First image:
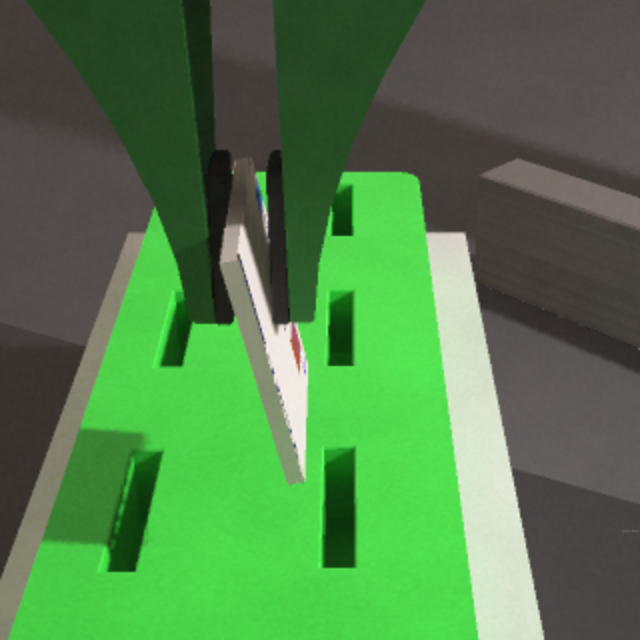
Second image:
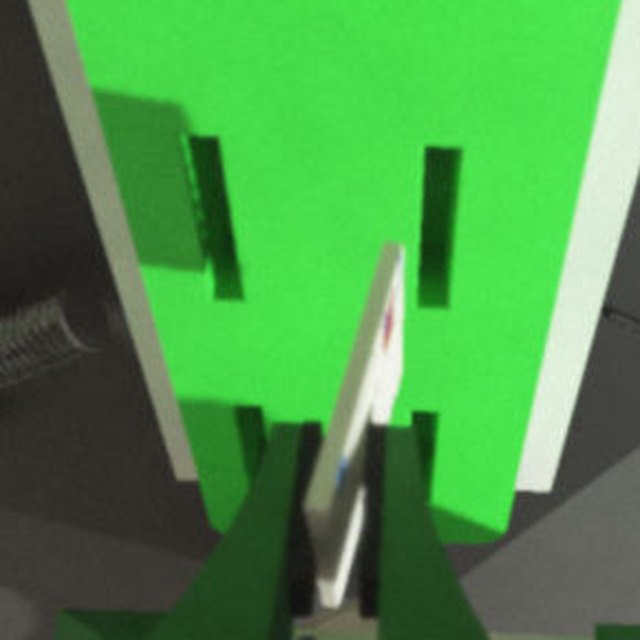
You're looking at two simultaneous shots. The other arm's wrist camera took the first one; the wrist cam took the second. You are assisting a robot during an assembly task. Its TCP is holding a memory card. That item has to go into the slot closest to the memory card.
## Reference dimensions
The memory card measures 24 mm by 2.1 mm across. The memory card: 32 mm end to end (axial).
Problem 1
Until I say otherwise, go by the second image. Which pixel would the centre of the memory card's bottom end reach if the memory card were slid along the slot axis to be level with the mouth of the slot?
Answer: [396, 234]
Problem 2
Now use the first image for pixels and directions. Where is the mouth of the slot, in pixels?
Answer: [338, 502]
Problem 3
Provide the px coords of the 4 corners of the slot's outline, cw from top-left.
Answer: [324, 447], [354, 446], [354, 566], [320, 566]
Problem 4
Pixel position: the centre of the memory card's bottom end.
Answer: [298, 422]
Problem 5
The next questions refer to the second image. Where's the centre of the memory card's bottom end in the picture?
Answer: [393, 312]
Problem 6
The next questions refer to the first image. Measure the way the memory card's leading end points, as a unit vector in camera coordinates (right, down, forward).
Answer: [0.15, 0.79, 0.60]
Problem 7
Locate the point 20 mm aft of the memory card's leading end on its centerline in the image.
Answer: [261, 293]
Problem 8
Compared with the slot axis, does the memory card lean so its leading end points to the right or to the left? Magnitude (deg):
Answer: 10.8° right
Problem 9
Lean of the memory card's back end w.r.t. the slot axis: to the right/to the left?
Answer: left
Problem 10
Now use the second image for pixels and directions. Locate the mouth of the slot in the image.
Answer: [436, 235]
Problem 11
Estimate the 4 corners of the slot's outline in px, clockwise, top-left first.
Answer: [423, 147], [461, 148], [447, 309], [415, 308]
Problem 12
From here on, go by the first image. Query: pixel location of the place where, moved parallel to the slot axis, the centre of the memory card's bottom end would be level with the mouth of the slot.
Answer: [301, 503]
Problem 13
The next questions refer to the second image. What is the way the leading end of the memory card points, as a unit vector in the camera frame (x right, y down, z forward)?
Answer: [0.19, -0.84, 0.50]
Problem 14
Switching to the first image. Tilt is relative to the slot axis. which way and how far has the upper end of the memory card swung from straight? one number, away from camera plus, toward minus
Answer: -4.6°
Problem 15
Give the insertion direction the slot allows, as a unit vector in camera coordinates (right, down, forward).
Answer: [-0.03, 0.85, 0.52]
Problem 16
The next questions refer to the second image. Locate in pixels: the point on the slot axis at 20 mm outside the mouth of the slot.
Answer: [435, 360]
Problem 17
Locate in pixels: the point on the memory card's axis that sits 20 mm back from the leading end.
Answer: [352, 460]
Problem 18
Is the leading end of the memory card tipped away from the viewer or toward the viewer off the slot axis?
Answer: toward
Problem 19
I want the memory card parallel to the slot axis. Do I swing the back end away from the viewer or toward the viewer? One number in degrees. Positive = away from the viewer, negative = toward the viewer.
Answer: -4.8
